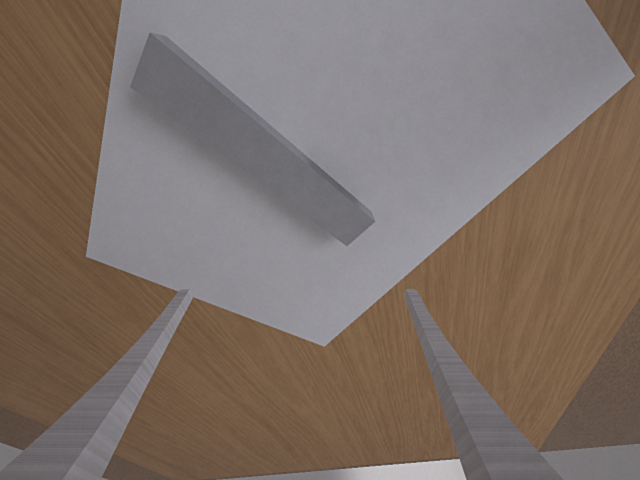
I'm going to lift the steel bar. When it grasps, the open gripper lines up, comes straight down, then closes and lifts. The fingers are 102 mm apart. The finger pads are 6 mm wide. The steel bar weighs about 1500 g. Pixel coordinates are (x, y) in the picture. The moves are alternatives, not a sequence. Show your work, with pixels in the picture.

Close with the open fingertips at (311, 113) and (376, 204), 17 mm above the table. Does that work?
Way in: clear.
Between the pads: nothing. They close 9 mm to the side of it.
Answer: No

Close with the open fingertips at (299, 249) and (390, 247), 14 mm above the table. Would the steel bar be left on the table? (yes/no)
Way in: clear.
Between the pads: nothing. They close 5 mm to the side of it.
Answer: yes
